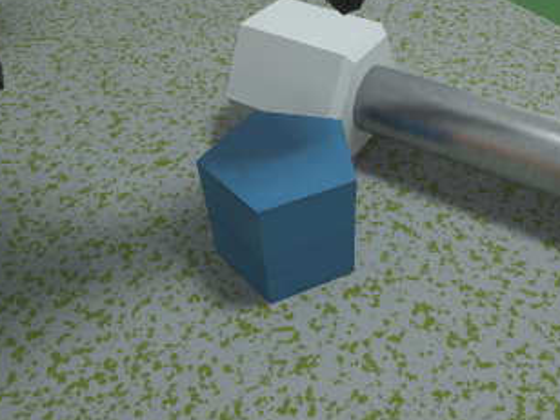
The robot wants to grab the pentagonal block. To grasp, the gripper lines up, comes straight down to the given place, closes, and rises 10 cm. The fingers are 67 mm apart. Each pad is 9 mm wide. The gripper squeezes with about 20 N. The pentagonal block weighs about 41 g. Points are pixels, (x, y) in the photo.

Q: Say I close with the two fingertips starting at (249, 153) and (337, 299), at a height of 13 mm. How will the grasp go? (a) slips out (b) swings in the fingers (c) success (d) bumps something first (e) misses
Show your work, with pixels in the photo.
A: Way in: clear.
The fingers overlap it by 25 mm from their tips.
Width at the pads: 40 mm
Once gripped, the pads press on it head-on.
Weight: about 41 g
Center of mass: (286, 203), 3 mm horizontally from the middle of where it's gripped
The pads can hold that.
Answer: c
